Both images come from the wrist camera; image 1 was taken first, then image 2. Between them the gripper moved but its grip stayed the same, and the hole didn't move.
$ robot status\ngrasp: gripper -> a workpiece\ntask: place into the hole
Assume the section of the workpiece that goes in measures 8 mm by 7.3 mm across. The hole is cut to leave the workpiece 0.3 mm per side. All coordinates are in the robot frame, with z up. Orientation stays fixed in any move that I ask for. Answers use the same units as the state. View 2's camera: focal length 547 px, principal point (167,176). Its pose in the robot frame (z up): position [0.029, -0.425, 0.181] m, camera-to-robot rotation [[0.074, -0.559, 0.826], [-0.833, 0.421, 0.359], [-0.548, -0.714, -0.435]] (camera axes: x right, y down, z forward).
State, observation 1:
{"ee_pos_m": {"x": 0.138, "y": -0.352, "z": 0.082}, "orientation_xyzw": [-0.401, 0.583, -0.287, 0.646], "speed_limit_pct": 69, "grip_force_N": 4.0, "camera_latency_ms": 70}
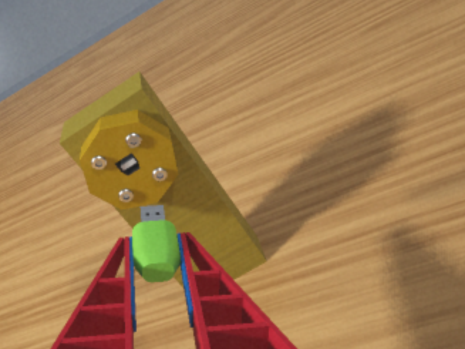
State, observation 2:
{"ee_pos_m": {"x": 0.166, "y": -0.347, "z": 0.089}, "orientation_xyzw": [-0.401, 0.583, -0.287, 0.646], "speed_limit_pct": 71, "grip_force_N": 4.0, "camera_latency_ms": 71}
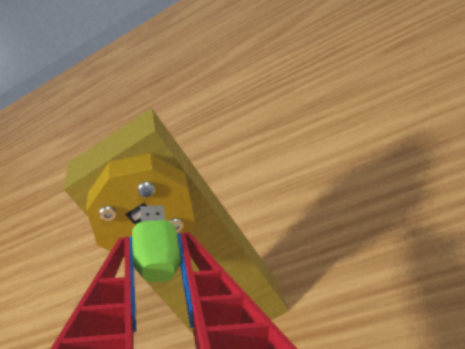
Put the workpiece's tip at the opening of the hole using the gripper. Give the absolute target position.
{"x": 0.172, "y": -0.340, "z": 0.087}
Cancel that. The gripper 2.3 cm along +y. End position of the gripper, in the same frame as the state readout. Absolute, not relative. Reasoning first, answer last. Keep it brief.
Now at {"x": 0.166, "y": -0.347, "z": 0.089}
Move by {"x": 0.000, "y": 0.023, "z": 0.000}
x: 0.166 + 0.000 = 0.166
y: -0.347 + 0.023 = -0.324
z: 0.089 + 0.000 = 0.089
Answer: {"x": 0.166, "y": -0.324, "z": 0.089}
